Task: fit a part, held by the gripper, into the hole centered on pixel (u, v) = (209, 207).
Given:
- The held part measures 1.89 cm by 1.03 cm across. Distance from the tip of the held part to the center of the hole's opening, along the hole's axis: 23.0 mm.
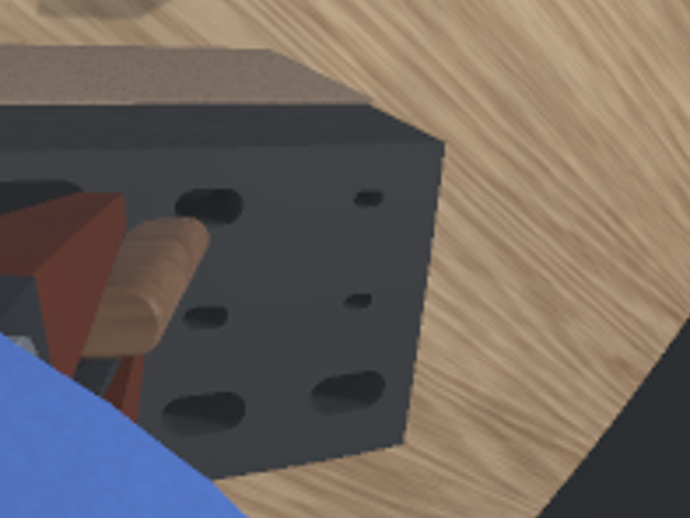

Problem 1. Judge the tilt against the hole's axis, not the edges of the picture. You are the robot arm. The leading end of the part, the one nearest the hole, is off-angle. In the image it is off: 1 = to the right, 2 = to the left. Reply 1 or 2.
1

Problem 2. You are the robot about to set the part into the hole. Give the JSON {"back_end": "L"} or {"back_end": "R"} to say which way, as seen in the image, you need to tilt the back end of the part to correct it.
{"back_end": "R"}

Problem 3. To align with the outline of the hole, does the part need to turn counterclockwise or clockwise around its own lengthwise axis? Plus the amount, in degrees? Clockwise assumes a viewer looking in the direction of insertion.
6° clockwise

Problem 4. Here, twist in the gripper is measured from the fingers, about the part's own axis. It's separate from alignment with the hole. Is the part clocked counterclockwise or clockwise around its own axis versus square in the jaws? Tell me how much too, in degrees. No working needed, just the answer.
3° counterclockwise

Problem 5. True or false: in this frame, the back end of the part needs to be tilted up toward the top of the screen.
False

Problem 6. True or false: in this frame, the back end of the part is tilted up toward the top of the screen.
True

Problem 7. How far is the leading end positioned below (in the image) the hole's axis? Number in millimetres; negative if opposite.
-2.7
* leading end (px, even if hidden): (169,240)
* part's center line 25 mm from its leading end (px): (153,258)
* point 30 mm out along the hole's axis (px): (244,250)
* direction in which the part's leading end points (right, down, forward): [-0.12, 0.01, 0.99]
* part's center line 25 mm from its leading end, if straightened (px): (196,284)
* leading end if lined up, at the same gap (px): (235,239)
